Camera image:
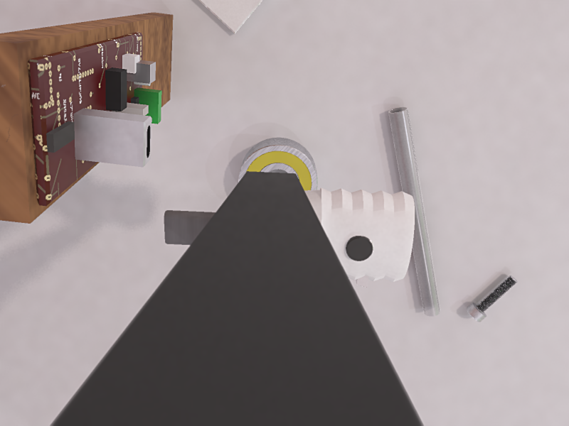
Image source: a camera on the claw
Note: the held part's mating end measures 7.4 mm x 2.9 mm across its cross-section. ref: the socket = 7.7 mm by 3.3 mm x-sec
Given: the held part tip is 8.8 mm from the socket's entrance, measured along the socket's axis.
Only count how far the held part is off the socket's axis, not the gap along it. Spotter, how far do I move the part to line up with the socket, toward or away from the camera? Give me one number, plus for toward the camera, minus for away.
-14.4 mm

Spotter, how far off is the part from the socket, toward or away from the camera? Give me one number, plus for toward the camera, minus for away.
+14.4 mm

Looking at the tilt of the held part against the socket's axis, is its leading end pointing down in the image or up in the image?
down

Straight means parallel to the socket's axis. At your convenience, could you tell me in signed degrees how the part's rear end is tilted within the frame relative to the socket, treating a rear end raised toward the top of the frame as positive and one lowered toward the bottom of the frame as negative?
+3.9°

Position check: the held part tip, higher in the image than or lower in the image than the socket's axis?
lower

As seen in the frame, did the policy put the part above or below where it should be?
Below

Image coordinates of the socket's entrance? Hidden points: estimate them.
(148, 141)

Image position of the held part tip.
(165, 227)

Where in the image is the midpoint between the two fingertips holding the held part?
(269, 223)

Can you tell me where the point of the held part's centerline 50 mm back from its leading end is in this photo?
(405, 238)

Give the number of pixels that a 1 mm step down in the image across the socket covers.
4.3

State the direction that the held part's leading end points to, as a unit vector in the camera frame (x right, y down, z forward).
[-1.00, -0.05, -0.01]

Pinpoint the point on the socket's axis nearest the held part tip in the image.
(186, 146)

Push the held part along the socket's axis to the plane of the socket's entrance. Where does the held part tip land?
(123, 222)
